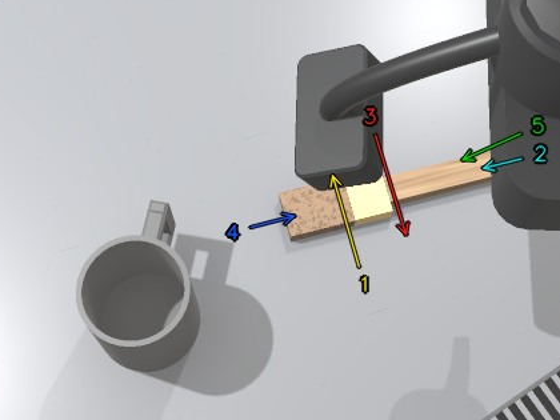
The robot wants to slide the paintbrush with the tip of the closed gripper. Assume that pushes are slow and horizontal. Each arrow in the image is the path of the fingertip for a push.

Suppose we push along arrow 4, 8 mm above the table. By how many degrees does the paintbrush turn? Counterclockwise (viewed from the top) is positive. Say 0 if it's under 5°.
0
